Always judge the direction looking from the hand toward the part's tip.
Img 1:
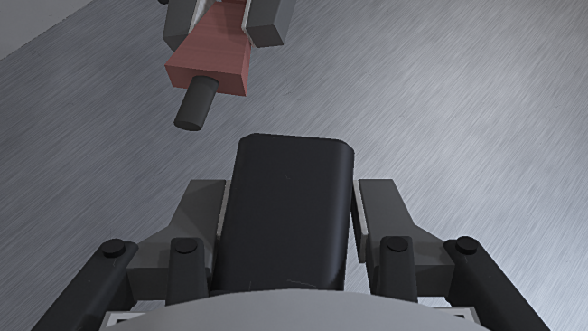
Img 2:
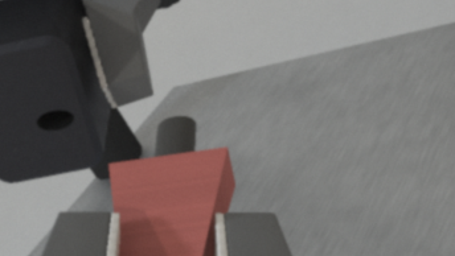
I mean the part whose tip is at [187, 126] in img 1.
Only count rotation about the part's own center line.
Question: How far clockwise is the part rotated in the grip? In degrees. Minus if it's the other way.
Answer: -13
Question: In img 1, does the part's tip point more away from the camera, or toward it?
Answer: toward
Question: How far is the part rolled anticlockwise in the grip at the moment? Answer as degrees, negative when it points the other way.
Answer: 13
